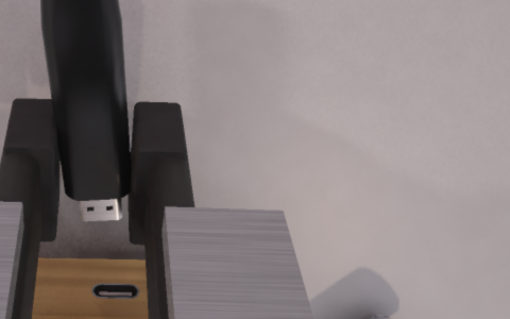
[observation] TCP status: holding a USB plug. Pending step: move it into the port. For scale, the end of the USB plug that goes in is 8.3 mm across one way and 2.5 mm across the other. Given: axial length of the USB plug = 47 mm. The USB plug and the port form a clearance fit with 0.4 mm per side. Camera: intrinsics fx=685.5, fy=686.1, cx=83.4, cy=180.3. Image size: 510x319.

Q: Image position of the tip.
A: x=101, y=217

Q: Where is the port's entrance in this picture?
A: x=115, y=291

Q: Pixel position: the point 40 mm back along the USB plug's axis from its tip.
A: x=82, y=28

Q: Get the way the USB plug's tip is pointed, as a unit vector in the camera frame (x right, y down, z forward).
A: [0.09, 0.78, 0.62]

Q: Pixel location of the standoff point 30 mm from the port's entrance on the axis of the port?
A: x=119, y=178

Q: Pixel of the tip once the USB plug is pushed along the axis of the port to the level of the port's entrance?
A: x=100, y=276

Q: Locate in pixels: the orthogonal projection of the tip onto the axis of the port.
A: x=117, y=231

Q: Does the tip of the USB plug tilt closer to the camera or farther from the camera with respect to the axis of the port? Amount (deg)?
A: closer, 1°

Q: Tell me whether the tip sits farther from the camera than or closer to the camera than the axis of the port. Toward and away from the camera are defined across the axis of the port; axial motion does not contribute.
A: farther

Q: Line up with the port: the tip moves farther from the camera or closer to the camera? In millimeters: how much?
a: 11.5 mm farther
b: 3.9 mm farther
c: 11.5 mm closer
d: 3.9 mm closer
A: d

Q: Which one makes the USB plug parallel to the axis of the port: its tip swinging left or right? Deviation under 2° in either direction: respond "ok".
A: left

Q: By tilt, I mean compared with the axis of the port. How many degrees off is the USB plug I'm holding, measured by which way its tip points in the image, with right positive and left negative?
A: 5°

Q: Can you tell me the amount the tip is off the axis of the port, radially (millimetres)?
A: 5.0 mm
